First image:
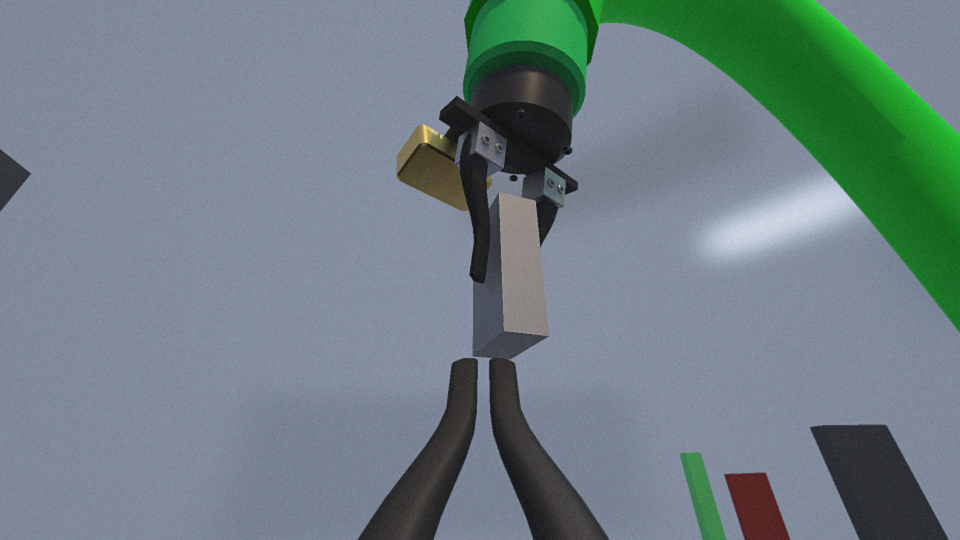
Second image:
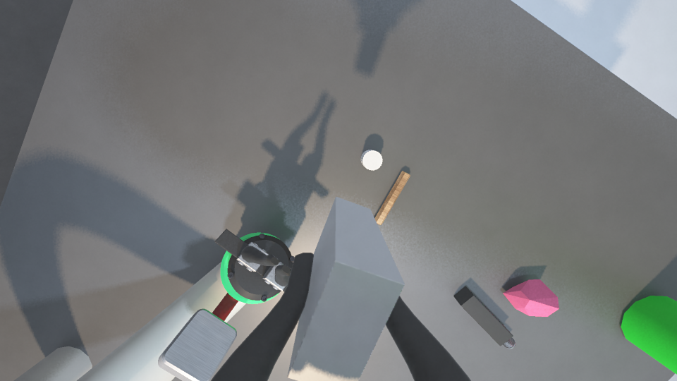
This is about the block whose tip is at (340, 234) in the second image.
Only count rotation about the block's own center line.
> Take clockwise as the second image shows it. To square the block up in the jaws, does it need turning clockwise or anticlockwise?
anticlockwise

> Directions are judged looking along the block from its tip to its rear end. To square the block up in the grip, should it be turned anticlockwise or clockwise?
clockwise
